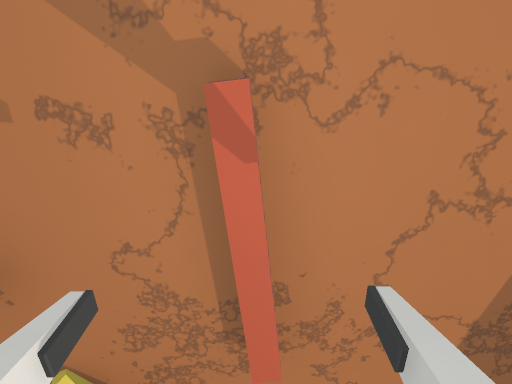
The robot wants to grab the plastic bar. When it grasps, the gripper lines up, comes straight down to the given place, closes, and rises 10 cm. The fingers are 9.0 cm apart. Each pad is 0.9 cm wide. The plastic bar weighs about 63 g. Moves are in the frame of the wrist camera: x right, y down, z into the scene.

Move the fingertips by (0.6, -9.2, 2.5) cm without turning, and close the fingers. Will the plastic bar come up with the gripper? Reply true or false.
false
